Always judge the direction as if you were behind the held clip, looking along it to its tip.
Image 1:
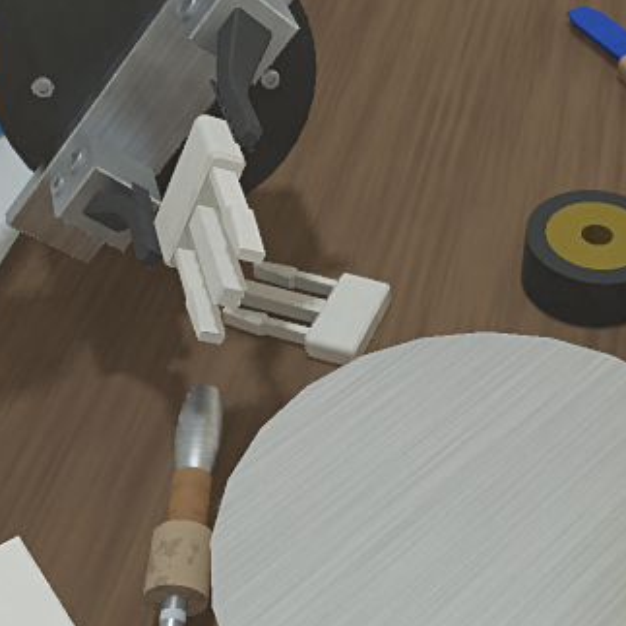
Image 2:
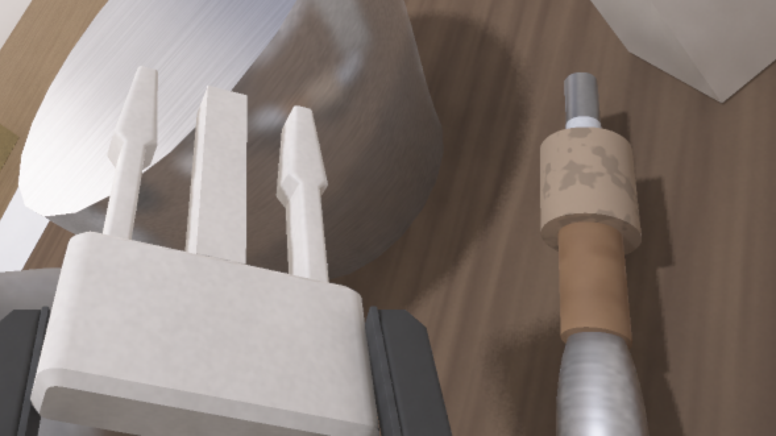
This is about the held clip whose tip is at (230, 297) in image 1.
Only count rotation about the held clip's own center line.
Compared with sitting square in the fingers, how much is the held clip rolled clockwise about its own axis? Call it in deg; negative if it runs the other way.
+16
